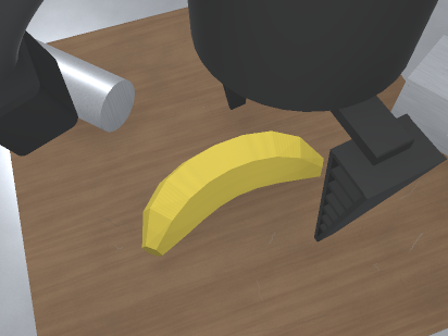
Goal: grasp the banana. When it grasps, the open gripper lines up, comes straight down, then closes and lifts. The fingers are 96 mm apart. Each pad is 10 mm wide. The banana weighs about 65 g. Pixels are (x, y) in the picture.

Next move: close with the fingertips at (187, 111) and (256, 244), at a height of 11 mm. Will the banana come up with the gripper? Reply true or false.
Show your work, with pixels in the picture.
Way in: clear.
The fingers overlap it by 19 mm from their tips.
Width at the pads: 35 mm
Once gripped, the pads press on it head-on.
Weight: about 65 g
Center of mass: (226, 178), 4 mm horizontally from the middle of where it's gripped
The pads can hold that.
Answer: true
